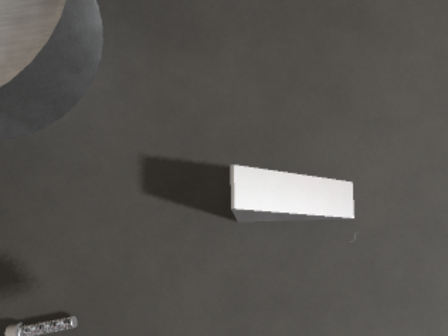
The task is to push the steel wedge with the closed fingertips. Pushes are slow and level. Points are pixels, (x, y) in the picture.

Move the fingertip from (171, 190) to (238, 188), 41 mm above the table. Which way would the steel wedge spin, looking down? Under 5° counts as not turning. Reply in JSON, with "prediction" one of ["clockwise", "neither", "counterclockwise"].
{"prediction": "neither"}
